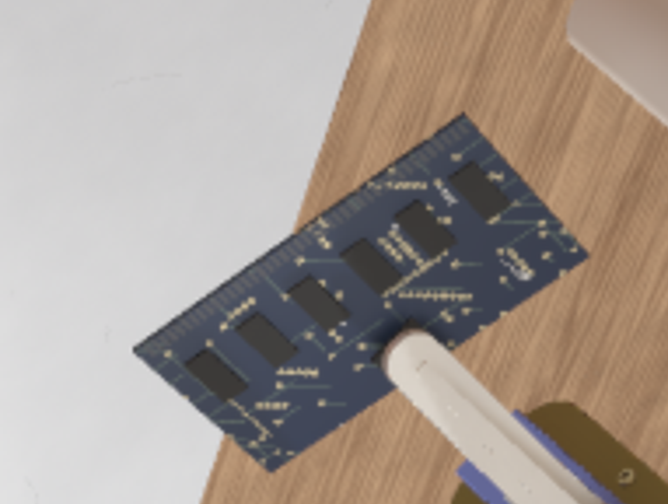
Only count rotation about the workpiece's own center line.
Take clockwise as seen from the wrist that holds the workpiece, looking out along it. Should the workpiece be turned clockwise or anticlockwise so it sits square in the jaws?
Clockwise
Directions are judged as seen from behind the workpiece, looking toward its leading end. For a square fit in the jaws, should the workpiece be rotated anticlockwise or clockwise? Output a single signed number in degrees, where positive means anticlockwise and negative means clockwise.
-19.8
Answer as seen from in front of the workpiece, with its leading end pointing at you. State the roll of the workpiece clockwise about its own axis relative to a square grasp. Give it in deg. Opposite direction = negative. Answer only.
19.8
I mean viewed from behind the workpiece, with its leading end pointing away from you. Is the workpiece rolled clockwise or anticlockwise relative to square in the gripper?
Anticlockwise
